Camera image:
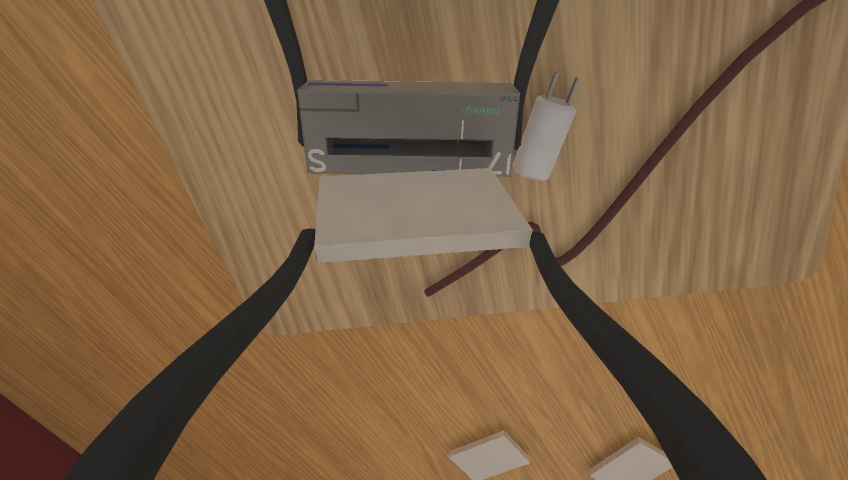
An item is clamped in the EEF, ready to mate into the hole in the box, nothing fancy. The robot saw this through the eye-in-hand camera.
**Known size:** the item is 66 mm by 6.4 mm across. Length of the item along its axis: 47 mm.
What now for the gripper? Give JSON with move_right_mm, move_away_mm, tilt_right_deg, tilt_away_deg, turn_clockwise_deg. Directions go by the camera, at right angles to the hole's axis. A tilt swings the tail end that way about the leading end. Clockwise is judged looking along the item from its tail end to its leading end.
{"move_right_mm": -0.4, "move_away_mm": -8.3, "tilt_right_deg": -10, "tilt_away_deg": -3, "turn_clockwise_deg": 0}
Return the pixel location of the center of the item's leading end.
(407, 179)
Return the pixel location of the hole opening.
(409, 148)
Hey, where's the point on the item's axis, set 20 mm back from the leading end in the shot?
(414, 204)
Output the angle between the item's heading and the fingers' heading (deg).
10
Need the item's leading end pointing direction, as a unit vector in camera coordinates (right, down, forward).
[-0.16, -0.54, 0.82]
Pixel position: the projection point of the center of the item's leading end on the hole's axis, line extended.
(408, 158)
